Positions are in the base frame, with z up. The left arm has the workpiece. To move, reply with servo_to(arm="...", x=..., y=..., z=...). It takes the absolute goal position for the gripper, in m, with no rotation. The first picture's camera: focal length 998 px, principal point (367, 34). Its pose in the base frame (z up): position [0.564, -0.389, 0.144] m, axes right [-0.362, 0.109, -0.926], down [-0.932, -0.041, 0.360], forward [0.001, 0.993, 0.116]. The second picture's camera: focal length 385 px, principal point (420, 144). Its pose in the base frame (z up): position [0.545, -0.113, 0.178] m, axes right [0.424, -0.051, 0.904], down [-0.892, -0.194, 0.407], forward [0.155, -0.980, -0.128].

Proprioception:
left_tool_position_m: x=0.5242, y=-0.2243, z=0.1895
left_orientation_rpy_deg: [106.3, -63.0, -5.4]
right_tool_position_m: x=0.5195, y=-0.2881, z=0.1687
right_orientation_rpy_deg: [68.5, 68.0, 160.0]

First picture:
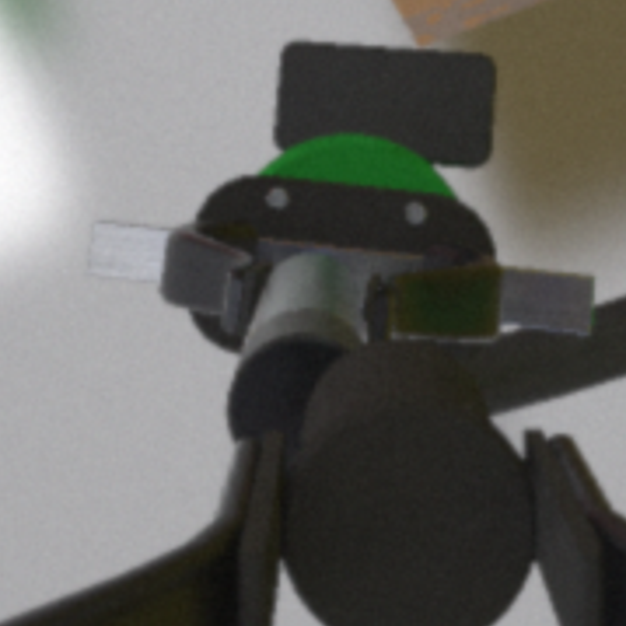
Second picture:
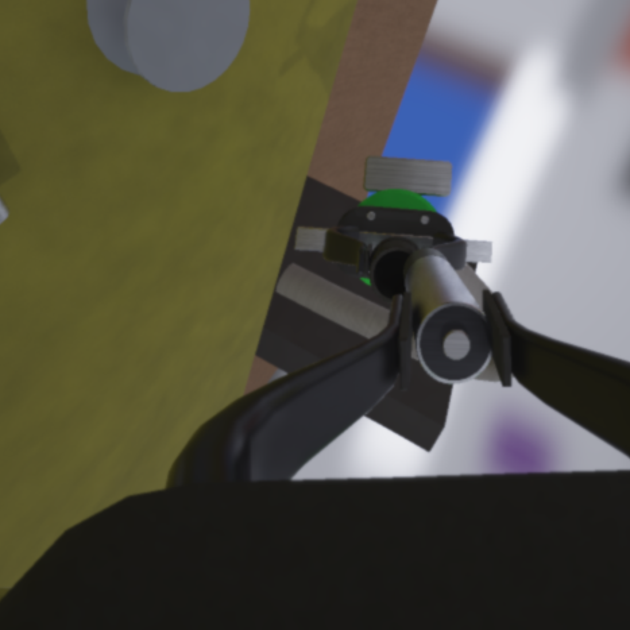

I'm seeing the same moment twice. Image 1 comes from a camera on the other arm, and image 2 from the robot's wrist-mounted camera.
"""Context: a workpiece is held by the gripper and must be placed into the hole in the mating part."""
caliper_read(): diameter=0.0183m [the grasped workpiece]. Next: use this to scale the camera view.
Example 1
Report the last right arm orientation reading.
[68.5, 68.0, 160.0]
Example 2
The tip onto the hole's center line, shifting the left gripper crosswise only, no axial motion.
servo_to(arm="left", x=0.5181, y=-0.2229, z=0.1797)
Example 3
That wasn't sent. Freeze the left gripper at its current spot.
servo_to(arm="left", x=0.5242, y=-0.2243, z=0.1895)
